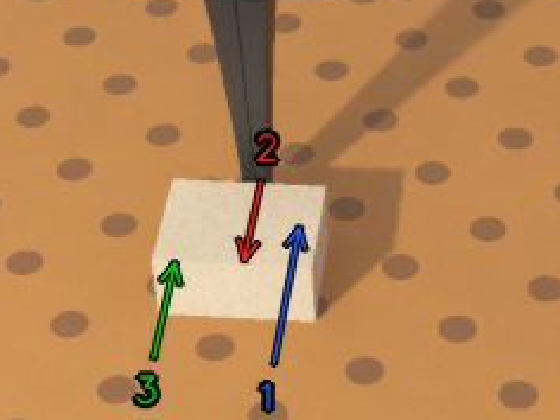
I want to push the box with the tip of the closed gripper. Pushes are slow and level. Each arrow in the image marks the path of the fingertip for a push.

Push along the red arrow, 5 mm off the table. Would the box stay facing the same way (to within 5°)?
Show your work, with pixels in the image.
The push goes from [261, 181] to [244, 260].
In the image, it goes mostly down.
The center of mass is at [242, 249]. Projected to the push's height, it's at [244, 267].
The push's line passes through the center of mass.
Pushing down, through the center of mass, slides it with almost no turn.
Answer: Yes.
